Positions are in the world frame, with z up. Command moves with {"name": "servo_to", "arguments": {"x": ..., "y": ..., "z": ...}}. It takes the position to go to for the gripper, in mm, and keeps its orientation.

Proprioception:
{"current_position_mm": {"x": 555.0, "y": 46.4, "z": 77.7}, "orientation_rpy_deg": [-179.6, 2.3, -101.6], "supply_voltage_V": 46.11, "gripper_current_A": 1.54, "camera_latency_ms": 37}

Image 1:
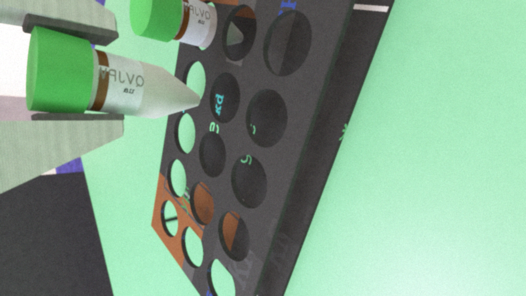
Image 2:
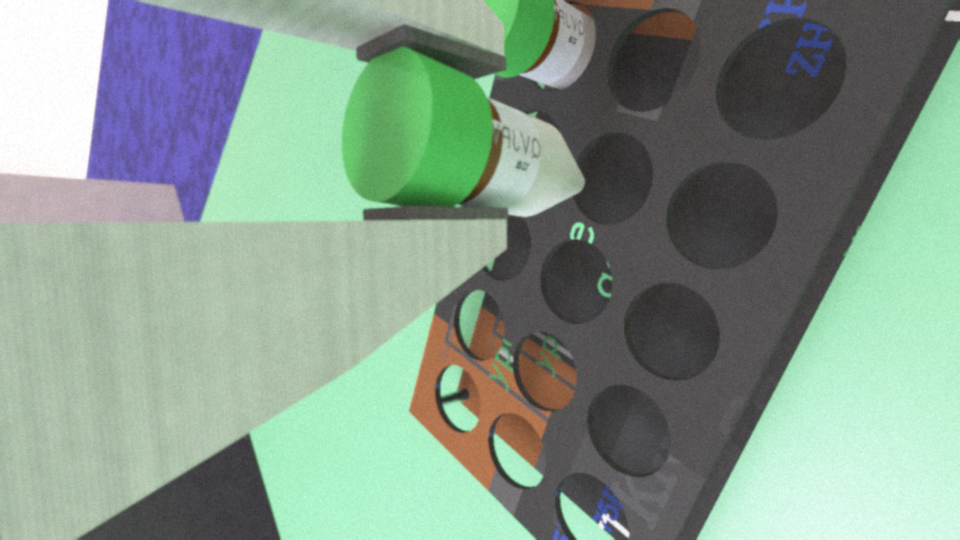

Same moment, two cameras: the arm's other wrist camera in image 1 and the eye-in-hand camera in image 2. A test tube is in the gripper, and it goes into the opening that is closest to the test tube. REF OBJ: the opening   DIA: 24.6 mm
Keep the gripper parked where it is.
{"name": "servo_to", "arguments": {"x": 555.0, "y": 46.4, "z": 77.7}}
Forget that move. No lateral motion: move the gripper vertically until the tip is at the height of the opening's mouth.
{"name": "servo_to", "arguments": {"x": 555.0, "y": 46.4, "z": 63.4}}
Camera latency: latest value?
37 ms
